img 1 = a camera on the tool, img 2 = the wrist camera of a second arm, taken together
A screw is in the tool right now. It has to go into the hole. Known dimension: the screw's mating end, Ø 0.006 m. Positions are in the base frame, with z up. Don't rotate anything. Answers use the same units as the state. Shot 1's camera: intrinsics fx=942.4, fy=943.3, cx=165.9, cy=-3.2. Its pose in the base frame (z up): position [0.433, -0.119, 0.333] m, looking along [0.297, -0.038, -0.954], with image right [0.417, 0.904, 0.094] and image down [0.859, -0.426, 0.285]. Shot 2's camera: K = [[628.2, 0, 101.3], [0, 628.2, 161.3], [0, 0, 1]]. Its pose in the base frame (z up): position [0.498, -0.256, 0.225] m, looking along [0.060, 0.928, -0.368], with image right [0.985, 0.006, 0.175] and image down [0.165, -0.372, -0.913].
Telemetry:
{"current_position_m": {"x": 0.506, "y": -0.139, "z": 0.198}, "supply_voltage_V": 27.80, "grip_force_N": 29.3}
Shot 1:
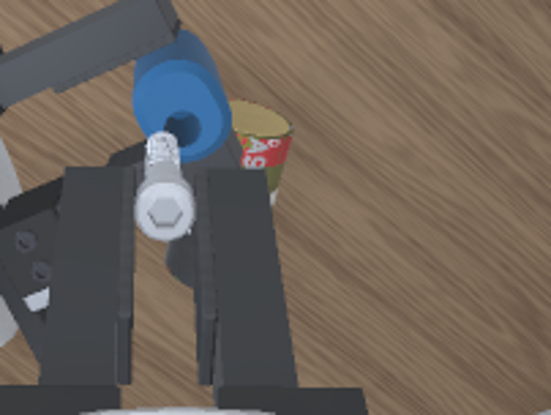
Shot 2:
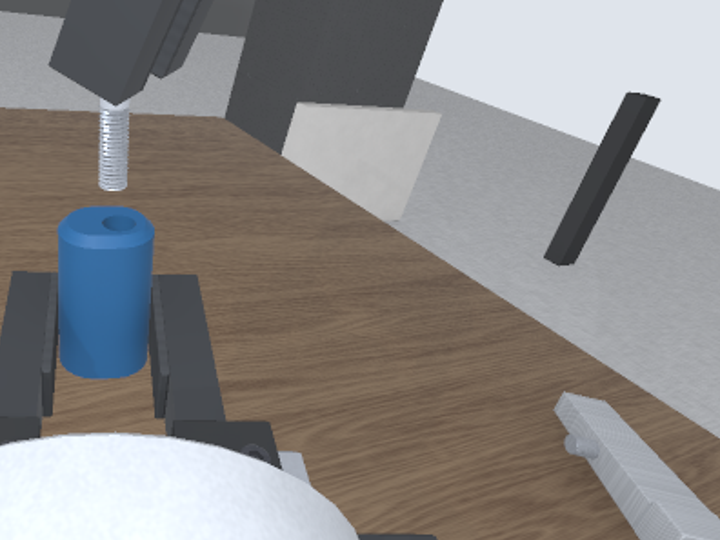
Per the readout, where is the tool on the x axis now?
0.506
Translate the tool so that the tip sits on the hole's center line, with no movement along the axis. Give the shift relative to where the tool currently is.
{"x": 0.002, "y": 0.004, "z": 0.000}
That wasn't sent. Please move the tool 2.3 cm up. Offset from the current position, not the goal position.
{"x": 0.000, "y": 0.000, "z": 0.023}
